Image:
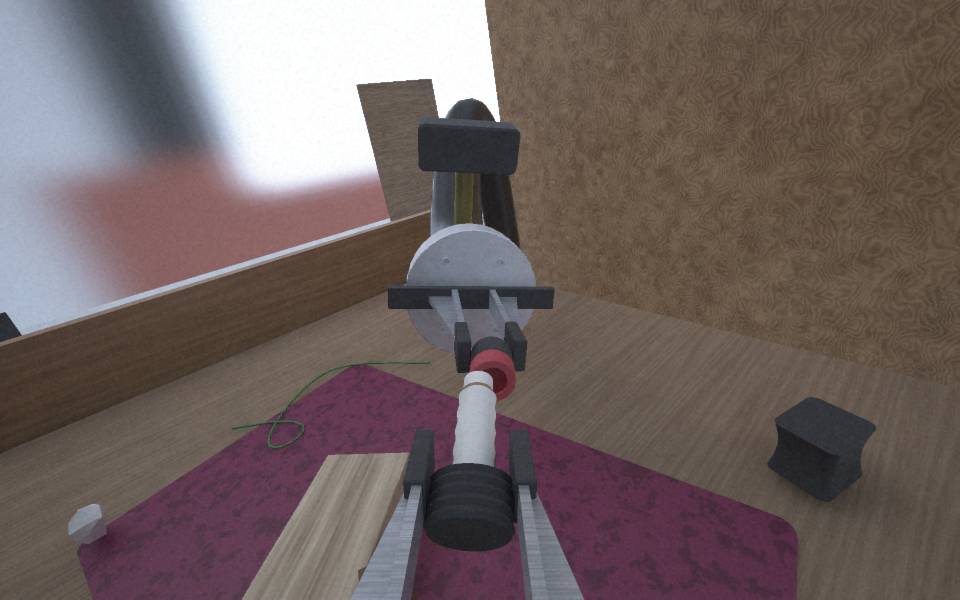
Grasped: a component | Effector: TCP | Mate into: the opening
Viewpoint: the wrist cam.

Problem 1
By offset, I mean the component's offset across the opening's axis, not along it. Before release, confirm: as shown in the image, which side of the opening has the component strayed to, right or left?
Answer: Left

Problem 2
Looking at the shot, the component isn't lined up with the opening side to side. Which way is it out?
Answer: Left

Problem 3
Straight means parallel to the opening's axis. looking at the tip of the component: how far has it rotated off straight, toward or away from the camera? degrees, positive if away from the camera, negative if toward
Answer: -22°

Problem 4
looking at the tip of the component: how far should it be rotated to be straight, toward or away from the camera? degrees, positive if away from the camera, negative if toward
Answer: +22°

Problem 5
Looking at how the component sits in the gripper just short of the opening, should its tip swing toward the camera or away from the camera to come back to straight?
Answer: Its tip should swing 22° away from the camera.

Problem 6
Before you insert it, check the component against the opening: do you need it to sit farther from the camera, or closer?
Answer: Farther

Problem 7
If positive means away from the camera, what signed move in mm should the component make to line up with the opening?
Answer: +2.8 mm

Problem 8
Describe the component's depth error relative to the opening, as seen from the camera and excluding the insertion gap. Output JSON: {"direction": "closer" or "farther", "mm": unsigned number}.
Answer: {"direction": "closer", "mm": 2.8}

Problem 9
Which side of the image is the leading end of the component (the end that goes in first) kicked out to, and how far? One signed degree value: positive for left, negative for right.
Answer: -3°
